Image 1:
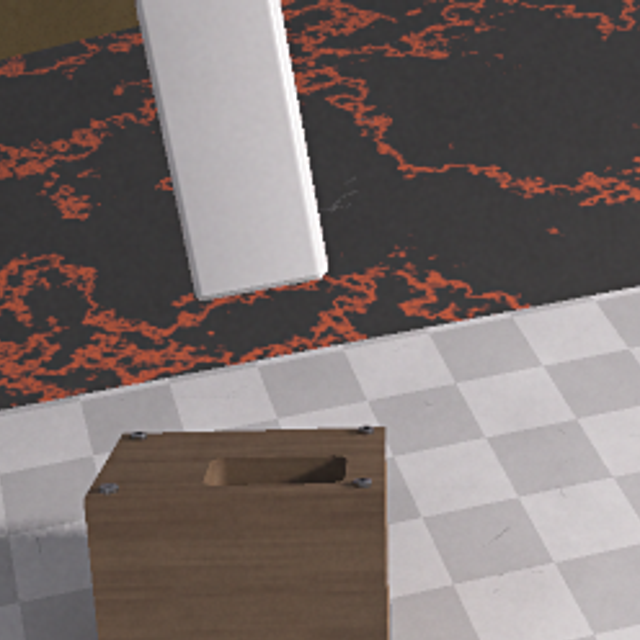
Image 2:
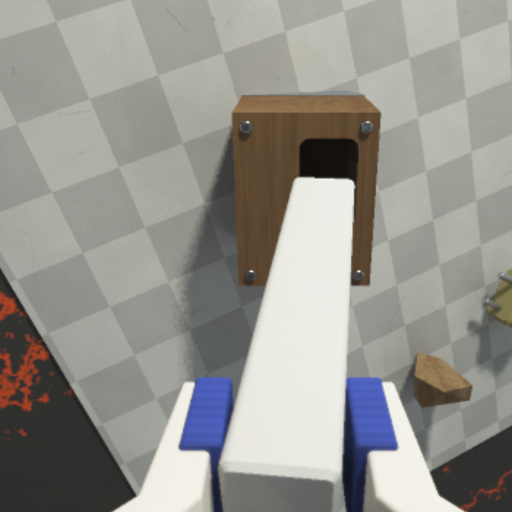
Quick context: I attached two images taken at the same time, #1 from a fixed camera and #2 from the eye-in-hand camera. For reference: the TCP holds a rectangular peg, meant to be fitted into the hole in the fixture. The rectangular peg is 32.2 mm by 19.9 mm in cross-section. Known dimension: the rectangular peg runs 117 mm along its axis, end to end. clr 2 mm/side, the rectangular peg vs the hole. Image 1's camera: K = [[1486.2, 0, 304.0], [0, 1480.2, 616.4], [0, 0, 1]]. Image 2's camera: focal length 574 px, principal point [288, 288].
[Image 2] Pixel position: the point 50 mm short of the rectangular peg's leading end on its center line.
[311, 306]
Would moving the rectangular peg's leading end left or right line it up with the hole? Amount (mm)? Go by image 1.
right, 0.7 mm
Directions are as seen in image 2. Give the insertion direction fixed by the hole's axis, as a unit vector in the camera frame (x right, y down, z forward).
[0.00, -0.42, 0.91]
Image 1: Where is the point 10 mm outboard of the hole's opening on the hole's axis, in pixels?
[274, 433]
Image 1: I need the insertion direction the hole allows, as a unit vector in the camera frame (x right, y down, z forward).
[0.04, 0.92, 0.39]
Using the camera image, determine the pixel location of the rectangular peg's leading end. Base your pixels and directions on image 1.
[263, 287]
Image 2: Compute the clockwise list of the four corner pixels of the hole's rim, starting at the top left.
[299, 138], [359, 138], [354, 225], [298, 225]
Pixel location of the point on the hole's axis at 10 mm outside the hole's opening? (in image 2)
[329, 189]
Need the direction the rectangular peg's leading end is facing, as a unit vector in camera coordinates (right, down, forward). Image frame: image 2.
[0.11, -0.55, 0.83]
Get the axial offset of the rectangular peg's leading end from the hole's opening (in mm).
46.4 mm
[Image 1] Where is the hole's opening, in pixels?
[276, 470]
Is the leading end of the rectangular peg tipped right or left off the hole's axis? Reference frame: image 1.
right
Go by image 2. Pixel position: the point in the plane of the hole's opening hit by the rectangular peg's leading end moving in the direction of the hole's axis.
[316, 185]
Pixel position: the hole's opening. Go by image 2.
[327, 183]
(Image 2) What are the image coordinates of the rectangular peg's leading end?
[322, 221]
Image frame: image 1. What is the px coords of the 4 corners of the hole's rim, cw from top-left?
[211, 458], [347, 455], [344, 482], [201, 486]
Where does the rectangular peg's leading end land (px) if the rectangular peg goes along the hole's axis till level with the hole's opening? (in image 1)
[273, 465]
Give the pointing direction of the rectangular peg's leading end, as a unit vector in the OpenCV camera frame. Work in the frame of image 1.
[0.19, 0.94, 0.27]
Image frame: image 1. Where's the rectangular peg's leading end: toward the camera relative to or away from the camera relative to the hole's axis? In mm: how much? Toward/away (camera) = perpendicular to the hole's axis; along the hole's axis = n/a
away, 4.7 mm
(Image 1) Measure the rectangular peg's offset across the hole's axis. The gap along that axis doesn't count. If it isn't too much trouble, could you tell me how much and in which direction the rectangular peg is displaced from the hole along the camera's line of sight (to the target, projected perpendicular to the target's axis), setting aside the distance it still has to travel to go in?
4.7 mm away from the camera
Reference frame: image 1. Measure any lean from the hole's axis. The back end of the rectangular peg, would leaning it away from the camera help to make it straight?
No
